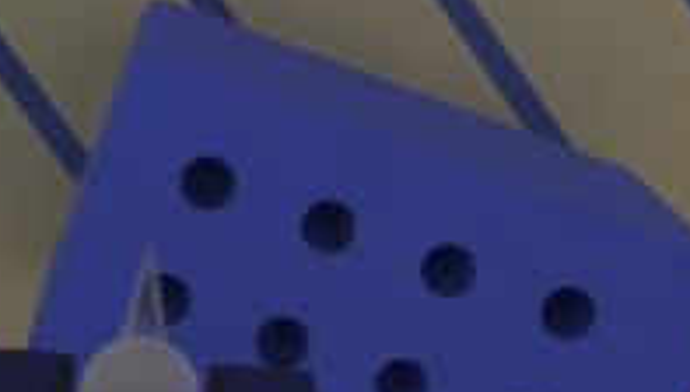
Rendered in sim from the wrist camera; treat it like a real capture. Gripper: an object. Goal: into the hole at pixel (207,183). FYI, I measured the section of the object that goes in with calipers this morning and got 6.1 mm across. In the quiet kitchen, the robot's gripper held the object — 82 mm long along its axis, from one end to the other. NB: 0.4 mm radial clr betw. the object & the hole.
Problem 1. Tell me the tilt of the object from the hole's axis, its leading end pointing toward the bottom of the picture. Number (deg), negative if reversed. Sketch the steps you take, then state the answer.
Leading end at (149, 252)
30 mm back along its center line: (143, 343)
If it were straight, that would be at (142, 333)
The difference has a component of 10.2 px toward the bottom of the picture
At about 9.7 px/mm, that's 10.2 / 9.7 = 1.1 mm
Its tail end leans asin(1.1 / 30) = 2° that way, so its leading end points toward the top of the picture
Final answer: -2

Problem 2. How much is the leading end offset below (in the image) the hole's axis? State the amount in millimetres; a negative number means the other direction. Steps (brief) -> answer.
Leading end at (149, 252), hole at (207, 183)
Gap along the axis ≈ 9.1 mm
Pushed straight in, it lands at (151, 231)
Its miss has a component of 48.7 px toward the bottom of the picture
Scale that way ≈ 8.06 px/mm
Offset = 48.7 / 8.06 = 6.0 mm
Final answer: 6.0

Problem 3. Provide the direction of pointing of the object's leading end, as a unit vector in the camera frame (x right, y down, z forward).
[0.01, -0.21, 0.98]

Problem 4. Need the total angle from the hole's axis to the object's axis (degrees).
2 deg
